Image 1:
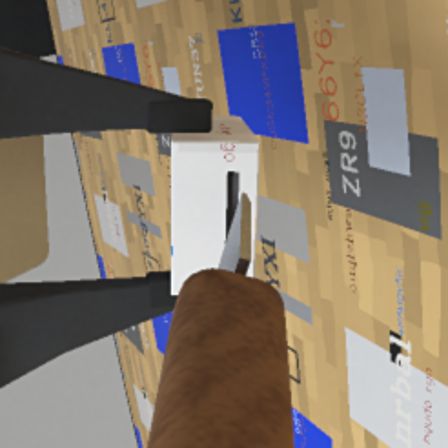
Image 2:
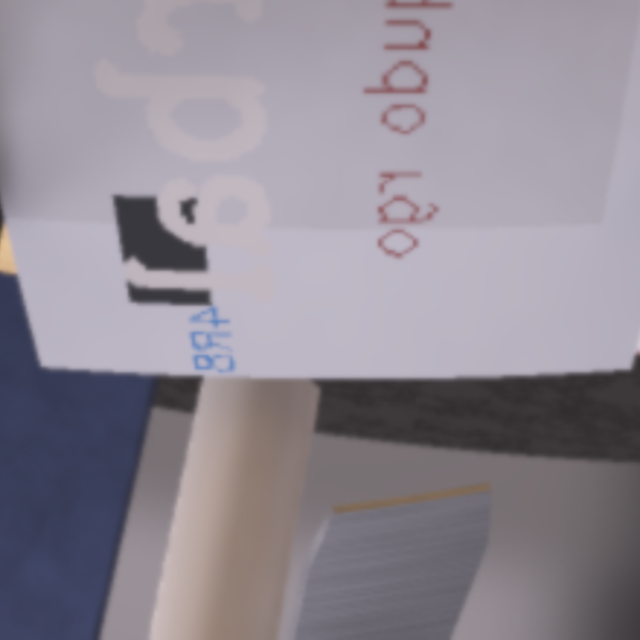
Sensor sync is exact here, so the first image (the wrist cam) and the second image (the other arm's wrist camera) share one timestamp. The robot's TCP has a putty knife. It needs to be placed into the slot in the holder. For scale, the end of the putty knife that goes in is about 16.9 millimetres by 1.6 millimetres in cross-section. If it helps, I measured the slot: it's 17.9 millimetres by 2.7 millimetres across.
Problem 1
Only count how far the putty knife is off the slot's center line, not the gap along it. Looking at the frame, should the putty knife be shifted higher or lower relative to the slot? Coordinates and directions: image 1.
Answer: Lower

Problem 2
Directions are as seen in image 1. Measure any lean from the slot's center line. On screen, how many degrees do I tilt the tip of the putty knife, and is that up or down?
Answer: 7°, down

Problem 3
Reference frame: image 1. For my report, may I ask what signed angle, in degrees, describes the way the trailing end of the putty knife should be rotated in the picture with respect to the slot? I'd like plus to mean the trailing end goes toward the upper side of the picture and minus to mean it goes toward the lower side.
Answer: +7°

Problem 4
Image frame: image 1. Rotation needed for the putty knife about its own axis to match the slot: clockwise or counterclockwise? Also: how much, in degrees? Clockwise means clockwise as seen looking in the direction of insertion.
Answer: 14 degrees counterclockwise

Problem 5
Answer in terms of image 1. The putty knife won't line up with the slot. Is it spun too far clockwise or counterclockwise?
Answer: It's spun 14° too far clockwise.

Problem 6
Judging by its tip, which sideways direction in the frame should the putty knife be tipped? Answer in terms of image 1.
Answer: Left
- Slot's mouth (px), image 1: (232, 211)
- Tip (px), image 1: (232, 228)
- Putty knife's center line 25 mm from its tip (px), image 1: (228, 291)
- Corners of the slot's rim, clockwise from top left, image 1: (227, 171), (239, 171), (237, 249), (225, 249)
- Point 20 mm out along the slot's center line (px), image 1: (239, 235)
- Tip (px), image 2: (413, 499)
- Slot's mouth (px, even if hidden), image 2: (369, 230)
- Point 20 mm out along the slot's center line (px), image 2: (364, 404)
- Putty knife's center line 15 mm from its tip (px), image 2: (386, 590)
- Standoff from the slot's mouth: 31 mm
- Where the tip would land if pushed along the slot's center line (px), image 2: (435, 253)
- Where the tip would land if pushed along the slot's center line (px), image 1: (222, 191)

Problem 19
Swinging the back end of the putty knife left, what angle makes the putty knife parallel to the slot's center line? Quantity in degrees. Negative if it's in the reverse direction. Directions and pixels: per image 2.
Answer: -7
